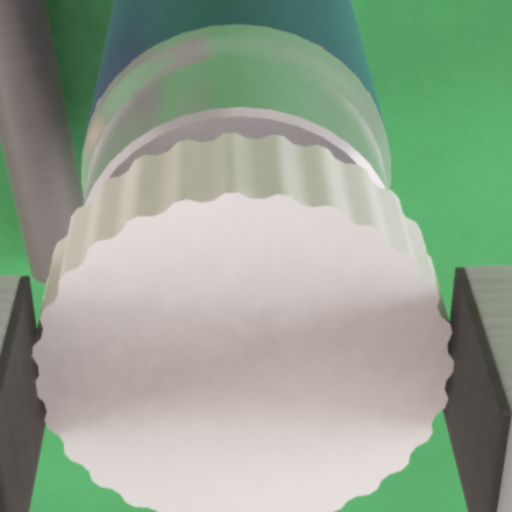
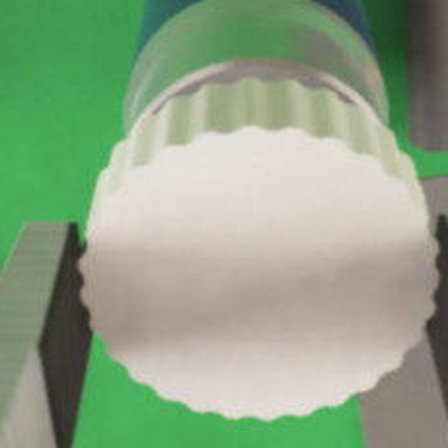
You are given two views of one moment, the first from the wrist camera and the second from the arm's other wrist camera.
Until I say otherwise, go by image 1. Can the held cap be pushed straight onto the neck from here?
Yes. It's lined up and straight, so slide it straight on.
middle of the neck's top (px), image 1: (238, 258)
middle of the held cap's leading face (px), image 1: (241, 309)
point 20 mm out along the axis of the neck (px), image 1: (240, 345)
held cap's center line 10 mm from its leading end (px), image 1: (242, 355)
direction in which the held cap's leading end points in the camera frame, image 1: [-0.02, -0.57, 0.82]
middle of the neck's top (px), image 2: (258, 189)
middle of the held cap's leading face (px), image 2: (258, 230)
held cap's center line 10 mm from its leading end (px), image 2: (259, 269)
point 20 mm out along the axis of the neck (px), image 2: (260, 261)
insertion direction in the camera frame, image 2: [-0.01, -0.57, 0.82]
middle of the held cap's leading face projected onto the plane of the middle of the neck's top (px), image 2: (257, 189)
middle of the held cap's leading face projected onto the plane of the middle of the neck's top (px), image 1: (239, 259)
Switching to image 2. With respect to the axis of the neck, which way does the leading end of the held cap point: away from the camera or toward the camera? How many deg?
0°
